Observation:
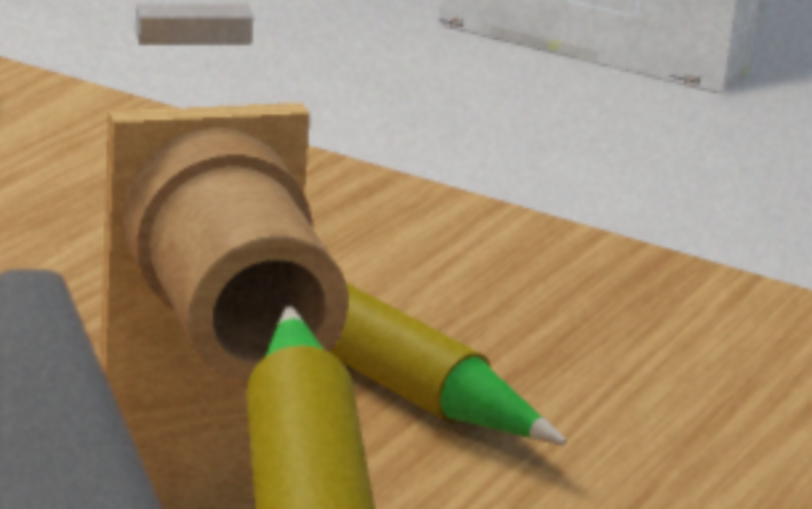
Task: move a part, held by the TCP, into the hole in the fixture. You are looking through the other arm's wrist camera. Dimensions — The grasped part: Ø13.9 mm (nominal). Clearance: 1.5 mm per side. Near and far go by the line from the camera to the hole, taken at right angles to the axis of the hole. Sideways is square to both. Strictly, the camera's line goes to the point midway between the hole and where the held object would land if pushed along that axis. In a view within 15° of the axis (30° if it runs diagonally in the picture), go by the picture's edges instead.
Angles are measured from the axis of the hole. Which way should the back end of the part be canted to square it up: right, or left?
It should be canted right.

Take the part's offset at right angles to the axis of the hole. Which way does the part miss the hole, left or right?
right

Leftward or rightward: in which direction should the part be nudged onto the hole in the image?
Leftward

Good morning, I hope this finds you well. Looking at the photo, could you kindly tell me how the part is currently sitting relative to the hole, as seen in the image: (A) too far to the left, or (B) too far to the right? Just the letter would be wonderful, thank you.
B

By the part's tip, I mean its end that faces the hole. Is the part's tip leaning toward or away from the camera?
It's leaning away from the camera.

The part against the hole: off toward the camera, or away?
toward the camera

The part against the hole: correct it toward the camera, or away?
away
